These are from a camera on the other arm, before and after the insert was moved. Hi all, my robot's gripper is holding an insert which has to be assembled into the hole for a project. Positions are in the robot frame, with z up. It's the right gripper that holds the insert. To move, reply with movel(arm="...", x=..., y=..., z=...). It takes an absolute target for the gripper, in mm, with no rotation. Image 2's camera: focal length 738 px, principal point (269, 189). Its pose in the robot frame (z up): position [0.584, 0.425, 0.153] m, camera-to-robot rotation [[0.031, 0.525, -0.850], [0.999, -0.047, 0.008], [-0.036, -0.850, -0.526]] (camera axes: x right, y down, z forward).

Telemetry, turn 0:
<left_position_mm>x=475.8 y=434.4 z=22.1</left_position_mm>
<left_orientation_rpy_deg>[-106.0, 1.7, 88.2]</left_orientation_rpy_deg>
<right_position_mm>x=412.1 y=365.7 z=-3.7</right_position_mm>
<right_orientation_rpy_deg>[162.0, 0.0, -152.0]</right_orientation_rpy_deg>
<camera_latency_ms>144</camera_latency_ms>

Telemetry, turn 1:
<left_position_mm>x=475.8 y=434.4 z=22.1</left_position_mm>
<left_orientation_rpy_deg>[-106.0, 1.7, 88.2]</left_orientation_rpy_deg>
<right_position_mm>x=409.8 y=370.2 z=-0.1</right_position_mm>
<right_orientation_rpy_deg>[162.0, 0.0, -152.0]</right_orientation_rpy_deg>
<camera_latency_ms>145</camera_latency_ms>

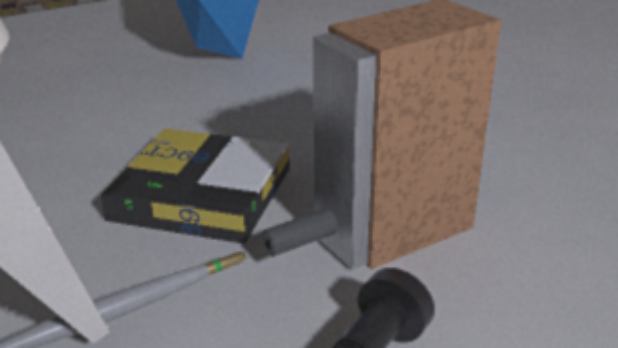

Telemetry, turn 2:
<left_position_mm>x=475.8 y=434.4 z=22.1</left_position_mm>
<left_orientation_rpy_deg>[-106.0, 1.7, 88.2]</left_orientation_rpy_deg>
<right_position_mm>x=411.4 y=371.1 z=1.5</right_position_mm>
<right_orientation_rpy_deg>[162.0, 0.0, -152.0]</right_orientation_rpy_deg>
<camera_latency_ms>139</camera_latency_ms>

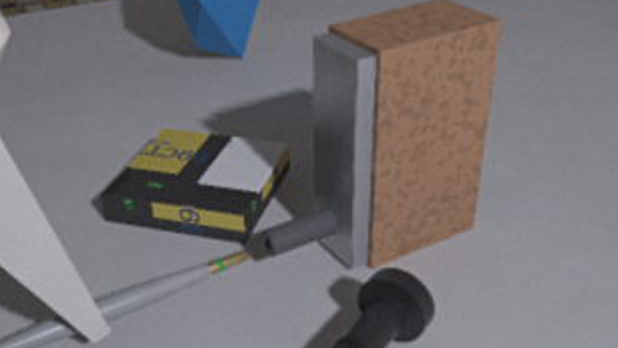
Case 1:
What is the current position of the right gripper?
x=411.4 y=371.1 z=1.5
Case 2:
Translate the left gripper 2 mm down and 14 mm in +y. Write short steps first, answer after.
Now at x=475.8 y=434.4 z=22.1
Move by x=0.0 y=14.0 z=-2.0
x: 475.8 + 0.0 = 475.8
y: 434.4 + 14.0 = 448.4
z: 22.1 - 2.0 = 20.1
Final answer: movel(arm="left", x=475.8, y=448.4, z=20.1)
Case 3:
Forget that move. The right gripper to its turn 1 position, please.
movel(arm="right", x=409.8, y=370.2, z=-0.1)
